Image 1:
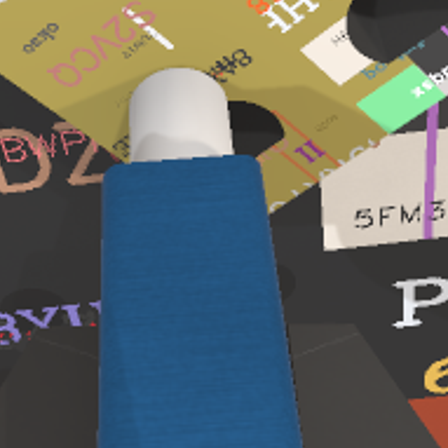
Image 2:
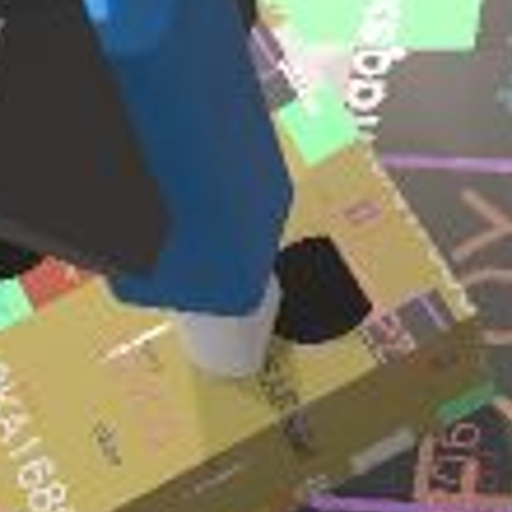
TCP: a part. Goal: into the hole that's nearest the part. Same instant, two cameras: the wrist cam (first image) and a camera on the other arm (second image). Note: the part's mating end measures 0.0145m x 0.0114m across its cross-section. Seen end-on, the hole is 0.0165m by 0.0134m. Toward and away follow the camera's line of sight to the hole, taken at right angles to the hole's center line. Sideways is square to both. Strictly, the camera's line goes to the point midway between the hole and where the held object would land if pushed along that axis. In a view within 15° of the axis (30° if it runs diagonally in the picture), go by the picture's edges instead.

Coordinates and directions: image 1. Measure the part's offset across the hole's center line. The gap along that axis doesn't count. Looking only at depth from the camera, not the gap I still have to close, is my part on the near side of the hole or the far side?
It's on the near side.
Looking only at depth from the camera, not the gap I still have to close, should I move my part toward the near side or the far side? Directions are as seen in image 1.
Toward the far side.
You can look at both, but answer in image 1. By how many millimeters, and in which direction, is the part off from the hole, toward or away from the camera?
8 mm toward the camera
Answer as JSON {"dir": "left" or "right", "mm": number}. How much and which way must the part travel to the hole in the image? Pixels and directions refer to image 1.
{"dir": "right", "mm": 8}
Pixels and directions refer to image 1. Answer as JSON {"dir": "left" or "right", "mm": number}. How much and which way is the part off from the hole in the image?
{"dir": "left", "mm": 8}
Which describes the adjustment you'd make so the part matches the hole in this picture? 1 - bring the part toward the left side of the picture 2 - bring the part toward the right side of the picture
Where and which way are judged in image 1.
2
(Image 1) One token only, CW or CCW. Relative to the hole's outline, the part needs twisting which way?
CCW
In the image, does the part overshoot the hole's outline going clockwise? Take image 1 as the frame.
Yes.
